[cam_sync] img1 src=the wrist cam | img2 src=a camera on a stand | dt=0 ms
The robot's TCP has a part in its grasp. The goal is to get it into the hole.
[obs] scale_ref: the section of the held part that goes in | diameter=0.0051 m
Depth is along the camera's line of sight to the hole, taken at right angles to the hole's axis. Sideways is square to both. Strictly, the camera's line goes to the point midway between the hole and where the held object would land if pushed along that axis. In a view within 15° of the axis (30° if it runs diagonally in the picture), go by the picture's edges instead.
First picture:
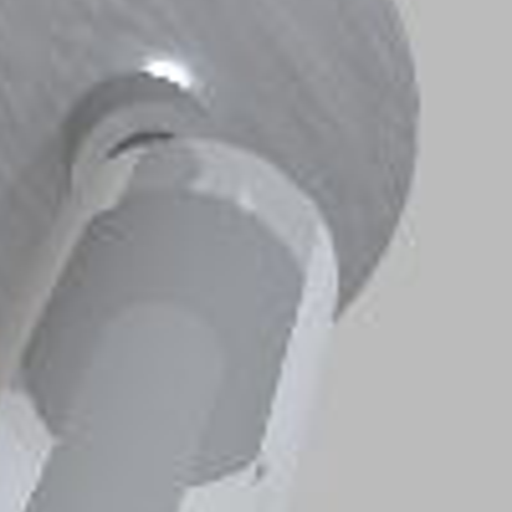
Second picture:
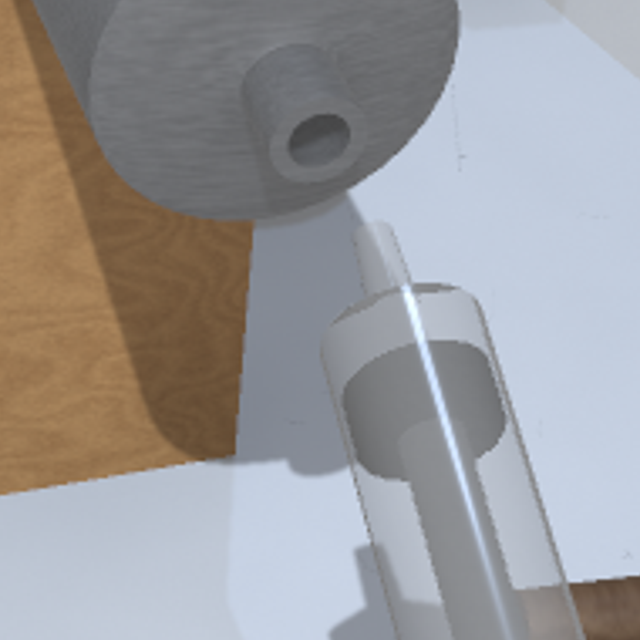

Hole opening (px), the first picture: (151, 180)
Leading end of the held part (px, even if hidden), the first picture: (218, 204)
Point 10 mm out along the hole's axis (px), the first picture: (168, 216)
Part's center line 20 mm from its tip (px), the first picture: (170, 330)
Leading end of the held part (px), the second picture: (372, 233)
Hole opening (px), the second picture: (319, 140)
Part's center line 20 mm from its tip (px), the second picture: (421, 400)
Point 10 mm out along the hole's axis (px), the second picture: (350, 197)
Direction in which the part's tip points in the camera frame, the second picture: [-0.24, -0.75, 0.61]
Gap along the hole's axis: 20.2 mm
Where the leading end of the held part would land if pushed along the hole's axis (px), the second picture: (307, 116)
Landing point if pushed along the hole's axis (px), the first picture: (179, 132)
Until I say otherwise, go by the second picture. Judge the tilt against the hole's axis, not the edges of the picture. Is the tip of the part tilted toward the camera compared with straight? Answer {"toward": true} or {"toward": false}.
{"toward": true}
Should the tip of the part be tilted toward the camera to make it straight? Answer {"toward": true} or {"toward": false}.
{"toward": false}
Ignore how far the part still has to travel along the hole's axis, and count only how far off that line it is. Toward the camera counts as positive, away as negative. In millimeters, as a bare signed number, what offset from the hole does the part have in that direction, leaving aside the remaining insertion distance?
3.7
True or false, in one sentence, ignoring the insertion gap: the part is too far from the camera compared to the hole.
False, it is not too far from the camera.
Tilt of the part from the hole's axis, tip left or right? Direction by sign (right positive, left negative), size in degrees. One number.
10
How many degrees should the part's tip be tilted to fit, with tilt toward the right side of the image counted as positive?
-10°
